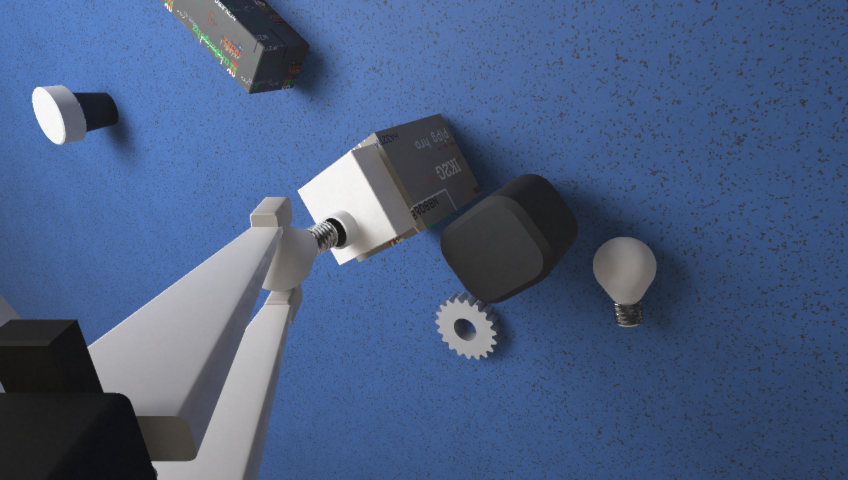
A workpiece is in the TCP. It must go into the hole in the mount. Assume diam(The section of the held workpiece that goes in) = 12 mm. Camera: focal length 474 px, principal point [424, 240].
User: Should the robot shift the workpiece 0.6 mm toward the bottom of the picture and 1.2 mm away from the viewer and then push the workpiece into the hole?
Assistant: Not yet. That move goes the wrong way. Shift the workpiece 0.6 mm toward the bottom of the picture and 1.2 mm toward the viewer. Then guide it straight in.
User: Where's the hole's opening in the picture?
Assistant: [334, 232]
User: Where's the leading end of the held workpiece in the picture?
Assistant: [328, 234]
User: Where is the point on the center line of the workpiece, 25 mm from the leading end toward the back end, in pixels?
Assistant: [282, 255]
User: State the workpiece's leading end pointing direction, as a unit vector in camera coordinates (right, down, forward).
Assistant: [0.55, -0.34, 0.77]
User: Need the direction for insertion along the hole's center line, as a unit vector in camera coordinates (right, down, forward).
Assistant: [0.53, -0.35, 0.77]
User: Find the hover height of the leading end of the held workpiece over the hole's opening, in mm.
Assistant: 2.2 mm
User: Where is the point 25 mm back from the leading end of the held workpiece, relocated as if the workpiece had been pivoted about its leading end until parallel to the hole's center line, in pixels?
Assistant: [283, 256]
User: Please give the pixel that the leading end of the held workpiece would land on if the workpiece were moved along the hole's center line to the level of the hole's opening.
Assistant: [332, 232]
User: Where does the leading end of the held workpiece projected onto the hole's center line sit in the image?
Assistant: [330, 234]
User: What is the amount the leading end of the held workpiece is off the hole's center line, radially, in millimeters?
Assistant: 1.3 mm
